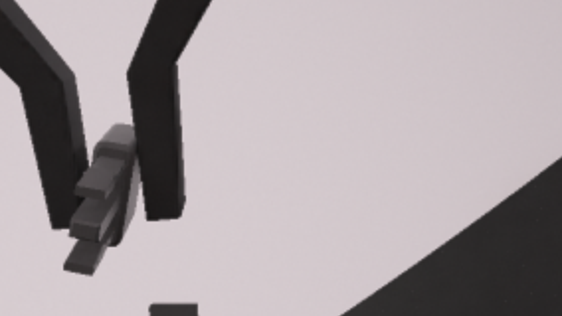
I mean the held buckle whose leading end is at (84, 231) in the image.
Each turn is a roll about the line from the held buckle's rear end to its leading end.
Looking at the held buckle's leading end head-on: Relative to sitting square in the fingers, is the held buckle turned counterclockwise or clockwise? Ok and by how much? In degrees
Clockwise, 16.7°

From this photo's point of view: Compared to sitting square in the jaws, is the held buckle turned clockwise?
Yes

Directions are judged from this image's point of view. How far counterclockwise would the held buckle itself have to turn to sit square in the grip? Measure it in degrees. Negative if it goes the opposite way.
16.7

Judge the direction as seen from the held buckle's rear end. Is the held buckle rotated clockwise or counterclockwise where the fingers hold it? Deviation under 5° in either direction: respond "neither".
Counterclockwise
